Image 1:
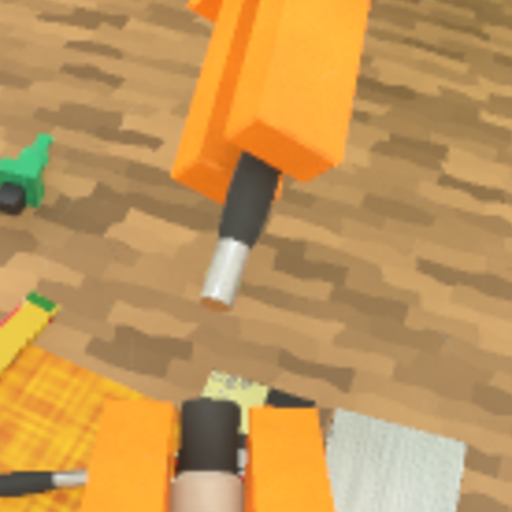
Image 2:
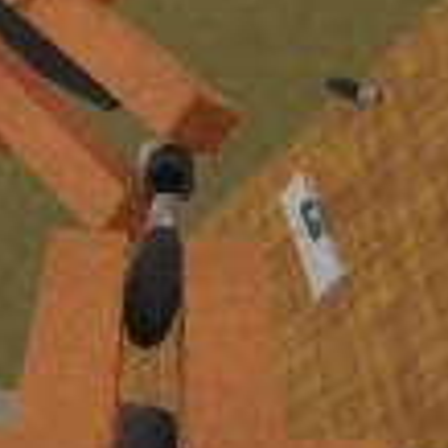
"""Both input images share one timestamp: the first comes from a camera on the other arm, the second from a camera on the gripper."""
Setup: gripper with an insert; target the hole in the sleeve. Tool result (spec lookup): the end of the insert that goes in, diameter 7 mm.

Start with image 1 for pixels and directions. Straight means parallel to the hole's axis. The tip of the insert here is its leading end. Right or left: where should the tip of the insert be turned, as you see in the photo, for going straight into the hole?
right
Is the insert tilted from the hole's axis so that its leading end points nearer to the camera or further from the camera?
nearer
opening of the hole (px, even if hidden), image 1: (211, 403)
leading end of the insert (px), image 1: (215, 305)
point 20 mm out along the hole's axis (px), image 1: (215, 305)
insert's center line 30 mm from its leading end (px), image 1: (255, 179)
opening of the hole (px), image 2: (169, 182)
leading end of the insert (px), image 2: (168, 207)
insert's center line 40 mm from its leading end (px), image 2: (147, 322)
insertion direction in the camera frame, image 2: [-0.05, -0.21, 0.98]
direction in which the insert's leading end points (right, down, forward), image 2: [0.04, -0.44, 0.90]
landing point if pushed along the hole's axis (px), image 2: (169, 182)
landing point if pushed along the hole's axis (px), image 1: (211, 403)
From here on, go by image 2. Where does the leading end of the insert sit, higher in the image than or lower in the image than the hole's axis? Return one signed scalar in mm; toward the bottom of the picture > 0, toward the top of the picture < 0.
0.1
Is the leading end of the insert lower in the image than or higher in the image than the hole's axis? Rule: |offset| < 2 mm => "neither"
neither
